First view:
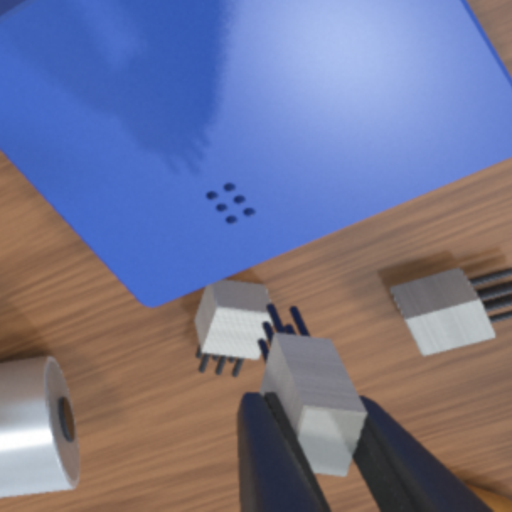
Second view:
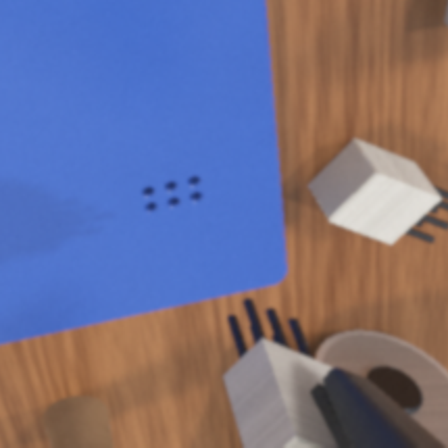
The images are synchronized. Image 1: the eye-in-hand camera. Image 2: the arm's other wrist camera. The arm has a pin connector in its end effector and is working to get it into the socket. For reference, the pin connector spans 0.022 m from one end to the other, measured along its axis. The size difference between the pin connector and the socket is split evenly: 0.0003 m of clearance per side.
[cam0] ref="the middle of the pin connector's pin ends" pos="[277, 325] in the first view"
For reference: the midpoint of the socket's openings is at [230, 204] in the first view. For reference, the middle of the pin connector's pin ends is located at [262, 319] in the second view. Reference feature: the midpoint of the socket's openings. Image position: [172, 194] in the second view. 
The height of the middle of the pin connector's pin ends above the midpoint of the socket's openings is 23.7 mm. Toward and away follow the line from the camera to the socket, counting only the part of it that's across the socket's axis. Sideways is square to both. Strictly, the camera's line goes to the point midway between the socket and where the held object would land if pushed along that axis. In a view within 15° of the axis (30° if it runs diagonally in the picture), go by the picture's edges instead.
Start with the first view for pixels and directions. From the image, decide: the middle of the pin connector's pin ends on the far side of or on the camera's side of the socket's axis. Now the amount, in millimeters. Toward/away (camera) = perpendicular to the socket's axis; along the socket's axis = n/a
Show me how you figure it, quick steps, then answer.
The first view: tip at [277, 325], socket at [230, 204]
The second view: tip at [262, 319], socket at [172, 194]
Let g be the gap along the axis, d the offset away from the first view's camera, and s the offset to the right in the first view
s ≈ 1.2 mm
In the first view it looks 19.4 mm out along the axis: 0.69 g + 0.72 d = 19.4
In the second view it looks 4.2 mm across the axis (right is positive): 0.9 d + 0.43 s = 4.2
Solving: g = 23.8 mm, d = 4.1 mm
Final answer: 4.1 mm to the far side
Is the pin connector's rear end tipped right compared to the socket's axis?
Yes
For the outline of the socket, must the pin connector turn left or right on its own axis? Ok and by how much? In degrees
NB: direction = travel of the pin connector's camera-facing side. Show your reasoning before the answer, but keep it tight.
Across its tip, its midline runs from [262, 323] to [291, 327]
Matched to the socket, that would run from [264, 331] to [290, 319]
So it's rolled about 41° right
Final answer: 41° left
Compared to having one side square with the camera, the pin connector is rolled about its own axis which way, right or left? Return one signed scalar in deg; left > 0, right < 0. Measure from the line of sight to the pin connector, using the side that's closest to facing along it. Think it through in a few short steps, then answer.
Across its tip, its midline runs from [262, 323] to [291, 327]
Square to the camera, that would run from [263, 329] to [291, 321]
So it's rolled about 29° right
Final answer: -29
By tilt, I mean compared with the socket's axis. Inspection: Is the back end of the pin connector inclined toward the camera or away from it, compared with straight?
The back end is inclined 7° toward the camera.
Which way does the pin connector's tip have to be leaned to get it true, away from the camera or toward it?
Toward
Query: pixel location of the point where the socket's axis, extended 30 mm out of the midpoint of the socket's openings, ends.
[274, 343]
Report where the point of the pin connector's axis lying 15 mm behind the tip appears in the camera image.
[309, 402]
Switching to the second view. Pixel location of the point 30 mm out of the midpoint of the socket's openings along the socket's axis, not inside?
[248, 368]
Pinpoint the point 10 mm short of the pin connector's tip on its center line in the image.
[285, 384]
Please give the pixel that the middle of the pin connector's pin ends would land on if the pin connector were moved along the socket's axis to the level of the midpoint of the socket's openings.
[200, 188]
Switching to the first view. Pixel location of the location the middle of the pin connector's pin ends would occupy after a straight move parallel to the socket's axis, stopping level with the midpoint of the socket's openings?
[242, 218]
